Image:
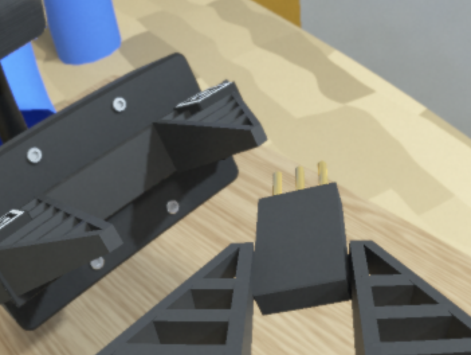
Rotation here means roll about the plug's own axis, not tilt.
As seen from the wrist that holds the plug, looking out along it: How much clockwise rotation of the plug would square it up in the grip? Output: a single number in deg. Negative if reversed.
14
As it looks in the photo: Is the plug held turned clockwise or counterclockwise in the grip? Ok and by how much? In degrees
Counterclockwise, 14°
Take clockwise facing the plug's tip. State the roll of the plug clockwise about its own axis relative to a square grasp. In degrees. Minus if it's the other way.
14
